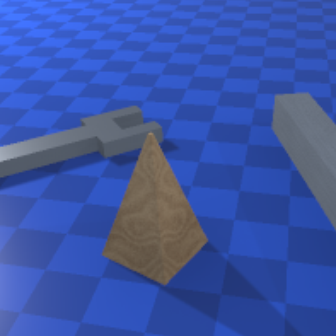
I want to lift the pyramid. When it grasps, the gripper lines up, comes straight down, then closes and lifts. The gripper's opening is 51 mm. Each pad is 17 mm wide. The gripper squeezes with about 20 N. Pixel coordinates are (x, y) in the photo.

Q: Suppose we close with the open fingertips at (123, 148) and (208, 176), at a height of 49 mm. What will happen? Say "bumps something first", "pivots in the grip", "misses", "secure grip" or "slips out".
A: secure grip
